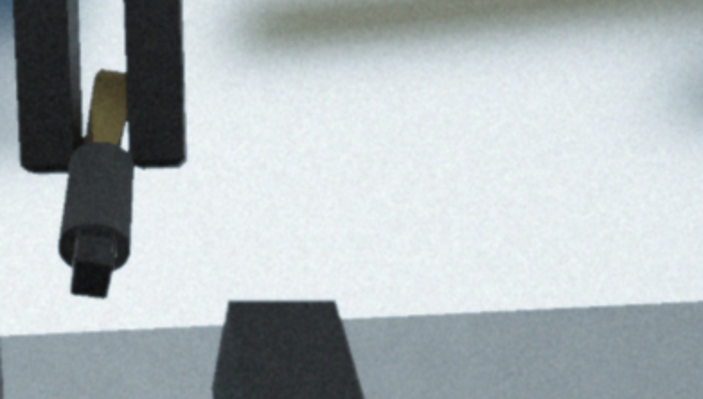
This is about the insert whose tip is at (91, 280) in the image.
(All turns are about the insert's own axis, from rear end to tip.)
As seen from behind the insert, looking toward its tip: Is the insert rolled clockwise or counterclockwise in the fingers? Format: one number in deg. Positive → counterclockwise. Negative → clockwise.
14

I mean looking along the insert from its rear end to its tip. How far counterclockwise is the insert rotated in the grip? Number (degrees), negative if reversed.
14

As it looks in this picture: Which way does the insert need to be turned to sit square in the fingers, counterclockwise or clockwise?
Counterclockwise

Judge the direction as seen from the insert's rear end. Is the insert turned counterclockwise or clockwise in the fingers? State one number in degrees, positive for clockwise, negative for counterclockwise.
-14
